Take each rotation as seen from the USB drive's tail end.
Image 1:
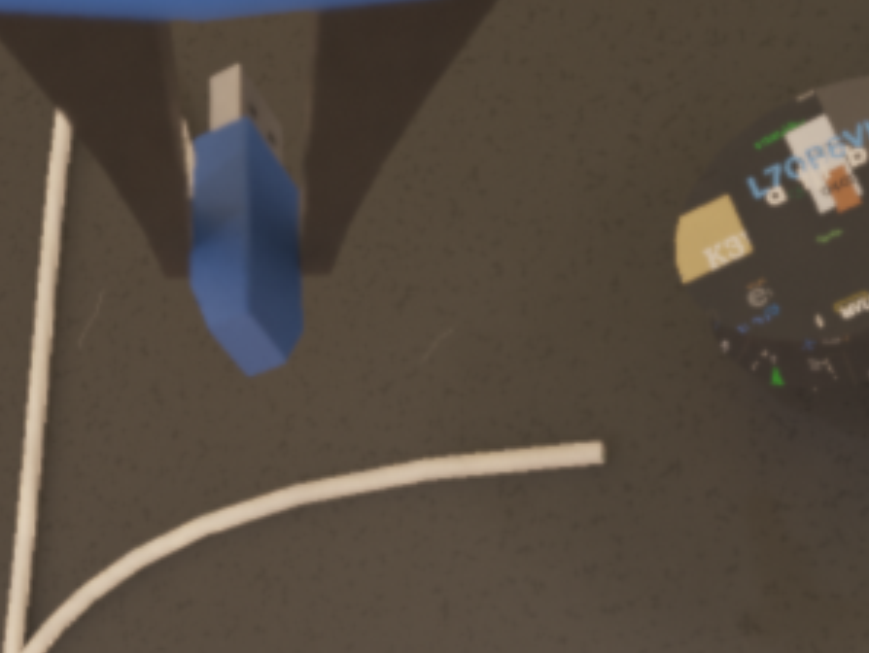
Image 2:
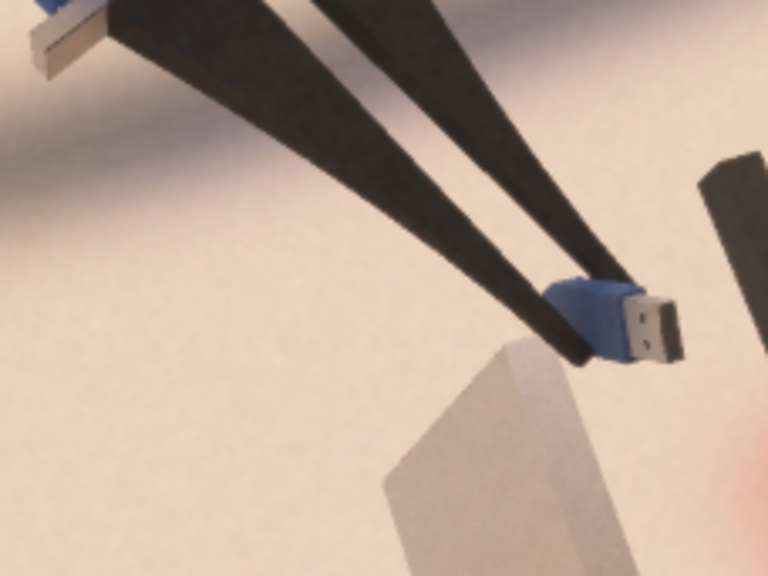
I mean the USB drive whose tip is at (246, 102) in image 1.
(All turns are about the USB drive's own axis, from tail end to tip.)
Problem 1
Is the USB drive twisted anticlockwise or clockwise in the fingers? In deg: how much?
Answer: Anticlockwise, 27.8°
